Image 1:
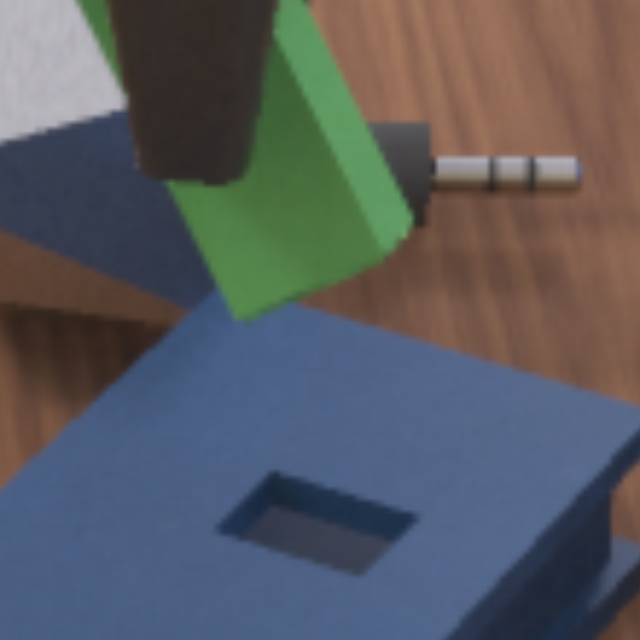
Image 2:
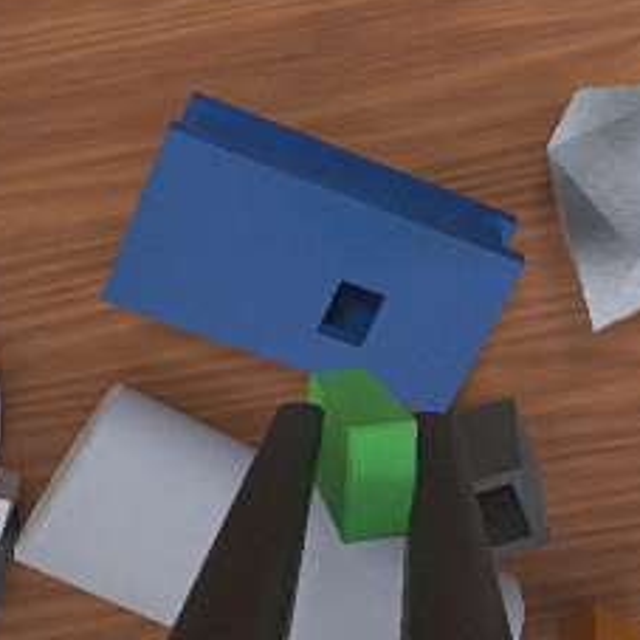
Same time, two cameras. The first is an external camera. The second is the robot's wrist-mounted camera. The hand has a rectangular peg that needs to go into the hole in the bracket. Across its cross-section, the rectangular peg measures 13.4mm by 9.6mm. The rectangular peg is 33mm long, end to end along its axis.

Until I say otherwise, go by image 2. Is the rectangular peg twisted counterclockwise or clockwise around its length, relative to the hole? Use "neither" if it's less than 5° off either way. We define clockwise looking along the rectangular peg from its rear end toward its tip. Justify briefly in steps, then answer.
Across its tip, its midline runs from [310, 414] to [358, 410]
Matched to the hole, that would run from [312, 405] to [356, 418]
So it's rolled about 18° counterclockwise
=> Counterclockwise
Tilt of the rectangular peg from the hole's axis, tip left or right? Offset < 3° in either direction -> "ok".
Left
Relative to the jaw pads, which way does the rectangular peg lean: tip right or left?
Left
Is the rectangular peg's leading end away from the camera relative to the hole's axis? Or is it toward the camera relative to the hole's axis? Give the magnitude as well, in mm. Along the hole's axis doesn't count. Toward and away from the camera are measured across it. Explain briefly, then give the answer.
Image 2: tip at [334, 412], hole at [351, 314]
Image 1: tip at [328, 277], hole at [316, 523]
Let g be the gap along the axis, d the offset away from image 2's camera, and s the offset to the right in image 2
s ≈ -0.3 mm
In image 2 it looks 15.5 mm out along the axis: 0.64 g + 0.77 d = 15.5
In image 1 it looks 19.2 mm out along the axis: 0.83 g - 0.13 d + 0.54 s = 19.2
Solving: g = 23.4 mm, d = 0.7 mm
=> Away, 0.7 mm
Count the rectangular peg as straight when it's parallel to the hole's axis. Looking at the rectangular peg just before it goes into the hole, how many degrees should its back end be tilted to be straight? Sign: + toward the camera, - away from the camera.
-32°
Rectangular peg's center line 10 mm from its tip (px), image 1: [272, 164]
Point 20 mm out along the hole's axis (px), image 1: [320, 311]
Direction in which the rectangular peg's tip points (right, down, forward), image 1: [0.43, 0.90, 0.08]
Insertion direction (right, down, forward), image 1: [-0.06, 0.91, 0.42]
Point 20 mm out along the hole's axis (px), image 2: [339, 393]
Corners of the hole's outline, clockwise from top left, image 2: [341, 279], [386, 296], [360, 348], [316, 332]
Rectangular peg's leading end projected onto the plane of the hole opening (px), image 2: [349, 317]
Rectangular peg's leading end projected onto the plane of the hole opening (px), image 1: [324, 526]
